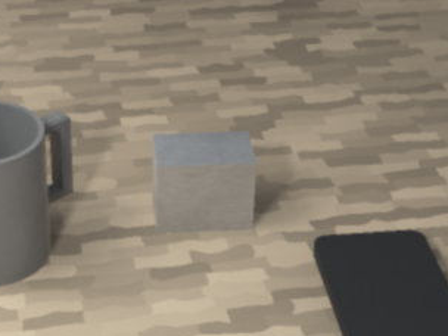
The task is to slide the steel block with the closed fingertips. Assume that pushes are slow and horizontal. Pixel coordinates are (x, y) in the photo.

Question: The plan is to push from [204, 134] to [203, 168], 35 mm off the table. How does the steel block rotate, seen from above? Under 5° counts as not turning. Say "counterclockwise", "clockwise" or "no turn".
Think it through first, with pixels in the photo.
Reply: In the photo, it goes mostly down.
The center of mass is at [202, 181]. Projected to the push's height, it's at [202, 173].
The push's line passes through the center of mass.
Pushing down, through the center of mass, slides it with almost no turn.
Answer: no turn
